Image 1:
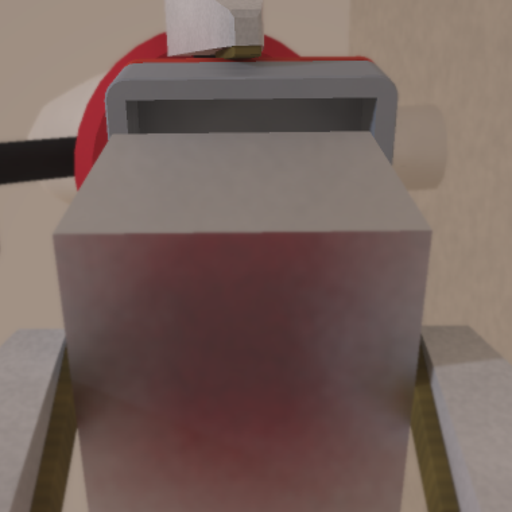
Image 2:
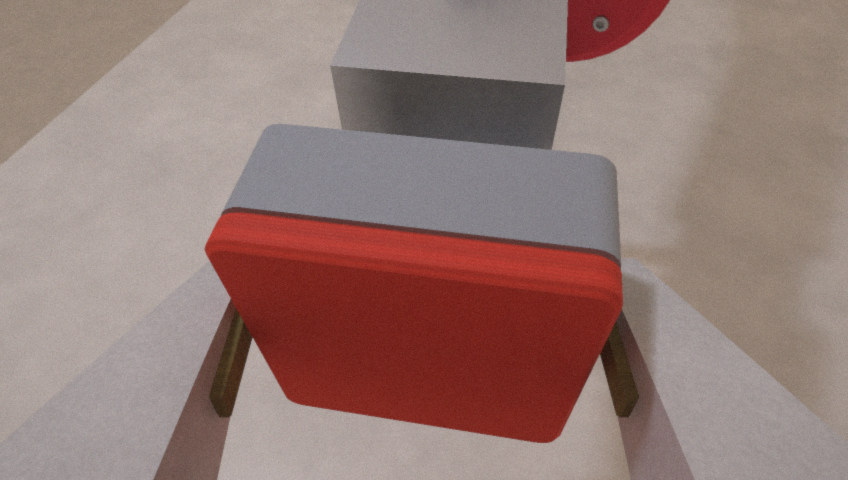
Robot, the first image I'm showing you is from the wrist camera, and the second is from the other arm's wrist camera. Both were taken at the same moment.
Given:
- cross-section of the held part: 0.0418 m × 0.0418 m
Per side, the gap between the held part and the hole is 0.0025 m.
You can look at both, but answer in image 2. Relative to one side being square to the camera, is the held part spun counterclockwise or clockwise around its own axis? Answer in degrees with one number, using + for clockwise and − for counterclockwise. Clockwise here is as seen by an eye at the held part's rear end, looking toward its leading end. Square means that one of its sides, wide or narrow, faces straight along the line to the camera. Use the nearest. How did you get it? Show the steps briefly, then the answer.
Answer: Across its leading end, its midline runs from [345, 150] to [547, 171]
Square to the camera, that would run from [344, 139] to [544, 181]
So it's rolled about 8° clockwise
Final answer: 8

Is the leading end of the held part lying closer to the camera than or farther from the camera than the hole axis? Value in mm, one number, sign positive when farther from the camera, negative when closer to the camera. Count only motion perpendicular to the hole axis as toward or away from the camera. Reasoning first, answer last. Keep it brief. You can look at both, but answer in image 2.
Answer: Image 2: leading end at [444, 160], hole at [434, 247]
Image 1: leading end at [241, 252], hole at [251, 218]
Let g be the gap along the axis, d the offset away from image 2's camera, and s the offset to the right in image 2
s ≈ -1.5 mm
In image 2 it looks 17.9 mm out along the axis: 0.81 g - 0.59 d - 0.01 s = 17.9
In image 1 it looks -1.9 mm across the axis (right is positive): 0.99 d + 0.1 s = -1.9
Solving: g = 20.8 mm, d = -1.8 mm
Final answer: -1.8

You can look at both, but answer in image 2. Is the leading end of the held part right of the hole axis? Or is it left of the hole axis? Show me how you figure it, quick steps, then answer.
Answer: Leading end at [444, 160], hole at [434, 247]
Gap along the axis ≈ 20.9 mm
Pushed straight in, it lands at [427, 240]
Its miss has a component of 8.3 px left
Scale that way ≈ 5.41 px/mm
Offset = 8.3 / 5.41 = 1.5 mm
Final answer: Left

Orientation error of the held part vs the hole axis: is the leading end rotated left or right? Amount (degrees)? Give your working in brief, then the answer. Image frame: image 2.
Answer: Leading end at [444, 160]
30 mm back along its center line: [462, 72]
If it were straight, that would be at [462, 72]
The difference has a component of 0.0 px right
At about 4.22 px/mm, that's 0.0 / 4.22 = 0.0 mm
Its rear end leans asin(0.0 / 30) = 0° that way
Final answer: 0 degrees

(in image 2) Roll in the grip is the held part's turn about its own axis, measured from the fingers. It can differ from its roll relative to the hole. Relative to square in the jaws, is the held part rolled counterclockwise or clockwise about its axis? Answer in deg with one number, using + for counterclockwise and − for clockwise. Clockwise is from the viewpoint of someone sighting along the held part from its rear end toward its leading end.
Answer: 0

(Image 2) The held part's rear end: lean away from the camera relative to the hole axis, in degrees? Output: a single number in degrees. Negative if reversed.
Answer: 0
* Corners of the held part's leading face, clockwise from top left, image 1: [112, 134], [369, 131], [354, 354], [131, 356]
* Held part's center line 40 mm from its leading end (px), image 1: [243, 370]
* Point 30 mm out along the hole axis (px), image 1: [253, 280]
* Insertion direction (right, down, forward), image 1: [0.01, -0.46, 0.89]
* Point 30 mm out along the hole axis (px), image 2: [456, 138]
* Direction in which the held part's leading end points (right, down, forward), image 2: [-0.17, 0.78, -0.60]
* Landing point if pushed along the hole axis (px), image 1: [241, 212]
